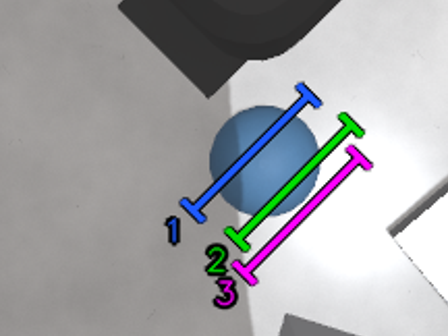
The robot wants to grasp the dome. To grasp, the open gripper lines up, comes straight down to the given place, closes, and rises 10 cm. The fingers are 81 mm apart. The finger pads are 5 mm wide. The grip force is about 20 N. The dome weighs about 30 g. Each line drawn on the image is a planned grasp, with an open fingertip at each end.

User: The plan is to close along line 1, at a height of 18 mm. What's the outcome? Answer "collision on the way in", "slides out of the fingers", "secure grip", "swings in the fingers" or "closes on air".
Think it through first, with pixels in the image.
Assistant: Open fingertips: (193, 210) and (308, 95)
Way in: clear.
The fingers overlap it by 11 mm from their tips.
They meet a corner or a slope.
That's too steep for friction to hold.
Answer: slides out of the fingers
